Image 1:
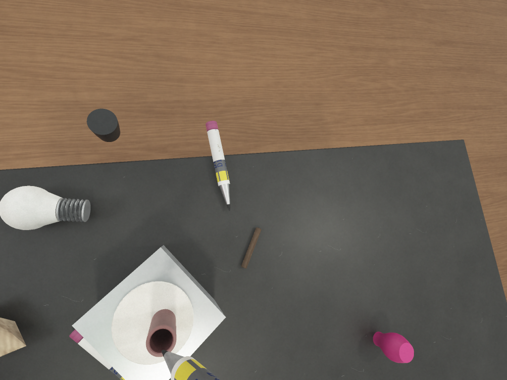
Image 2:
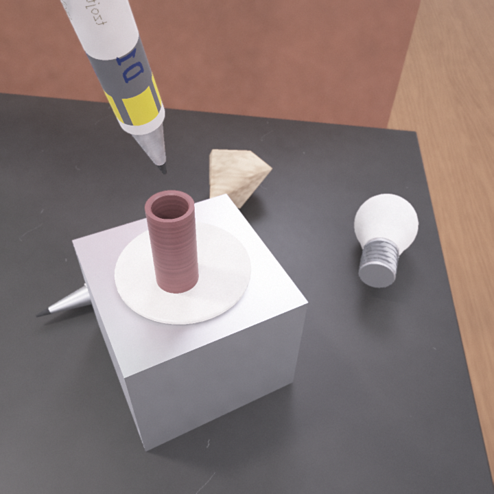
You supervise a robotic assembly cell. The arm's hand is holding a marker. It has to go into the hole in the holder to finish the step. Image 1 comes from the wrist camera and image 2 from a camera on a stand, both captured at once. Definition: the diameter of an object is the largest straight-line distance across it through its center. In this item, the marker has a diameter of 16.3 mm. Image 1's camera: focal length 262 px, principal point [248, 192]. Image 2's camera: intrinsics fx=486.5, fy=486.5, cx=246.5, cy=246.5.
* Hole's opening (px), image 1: [161, 341]
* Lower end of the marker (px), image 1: [162, 351]
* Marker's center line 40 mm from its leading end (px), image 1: [186, 374]
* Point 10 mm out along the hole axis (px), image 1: [160, 346]
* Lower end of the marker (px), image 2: [164, 172]
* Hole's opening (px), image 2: [169, 205]
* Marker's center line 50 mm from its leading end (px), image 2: [130, 88]
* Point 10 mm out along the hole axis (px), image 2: [167, 188]
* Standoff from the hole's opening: 19.5 mm
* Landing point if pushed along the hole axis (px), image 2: [168, 208]
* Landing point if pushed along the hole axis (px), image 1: [163, 340]
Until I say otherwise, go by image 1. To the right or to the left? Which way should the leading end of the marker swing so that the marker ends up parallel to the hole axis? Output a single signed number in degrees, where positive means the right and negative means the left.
+21
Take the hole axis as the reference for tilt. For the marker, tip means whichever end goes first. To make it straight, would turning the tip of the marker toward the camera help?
Yes
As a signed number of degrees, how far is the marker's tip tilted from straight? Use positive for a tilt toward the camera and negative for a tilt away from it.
-2°
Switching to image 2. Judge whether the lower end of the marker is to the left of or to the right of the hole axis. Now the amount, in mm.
Left, 0.6 mm
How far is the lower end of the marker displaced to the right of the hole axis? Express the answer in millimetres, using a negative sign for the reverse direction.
-0.6
